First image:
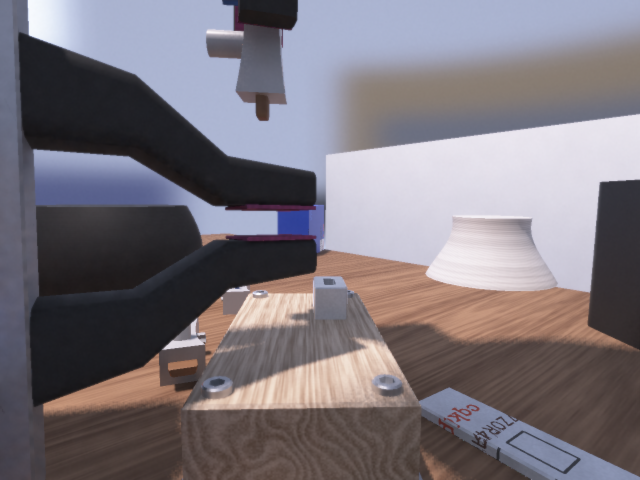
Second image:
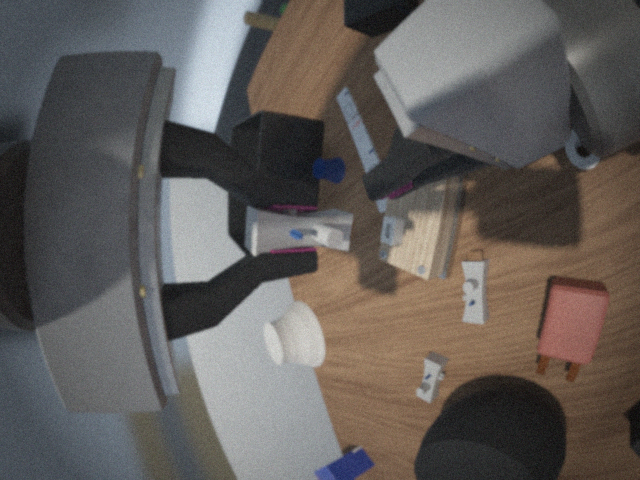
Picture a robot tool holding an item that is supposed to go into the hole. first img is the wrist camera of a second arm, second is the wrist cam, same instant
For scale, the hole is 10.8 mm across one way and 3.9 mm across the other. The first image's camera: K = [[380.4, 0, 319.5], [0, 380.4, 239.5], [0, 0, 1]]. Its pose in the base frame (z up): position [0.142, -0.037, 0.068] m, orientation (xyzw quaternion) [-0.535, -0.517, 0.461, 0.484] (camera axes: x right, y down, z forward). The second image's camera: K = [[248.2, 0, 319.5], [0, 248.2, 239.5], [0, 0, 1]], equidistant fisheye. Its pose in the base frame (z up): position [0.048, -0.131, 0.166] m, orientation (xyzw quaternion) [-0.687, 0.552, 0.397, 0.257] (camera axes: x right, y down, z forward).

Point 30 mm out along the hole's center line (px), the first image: (330, 192)
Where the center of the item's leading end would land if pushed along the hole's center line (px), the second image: (415, 224)
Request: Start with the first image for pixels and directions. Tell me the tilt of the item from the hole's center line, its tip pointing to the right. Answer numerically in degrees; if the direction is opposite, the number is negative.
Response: -2
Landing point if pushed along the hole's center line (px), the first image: (264, 287)
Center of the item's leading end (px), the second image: (351, 229)
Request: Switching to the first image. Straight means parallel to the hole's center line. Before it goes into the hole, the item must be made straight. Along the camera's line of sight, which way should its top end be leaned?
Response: Away from the camera
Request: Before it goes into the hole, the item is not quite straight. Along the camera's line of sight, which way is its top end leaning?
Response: Toward the camera
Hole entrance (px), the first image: (329, 281)
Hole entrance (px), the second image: (387, 230)
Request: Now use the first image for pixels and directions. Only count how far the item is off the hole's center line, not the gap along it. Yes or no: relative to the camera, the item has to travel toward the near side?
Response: No
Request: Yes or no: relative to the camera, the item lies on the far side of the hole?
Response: No
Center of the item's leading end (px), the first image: (262, 119)
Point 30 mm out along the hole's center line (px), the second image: (354, 233)
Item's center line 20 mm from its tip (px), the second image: (313, 229)
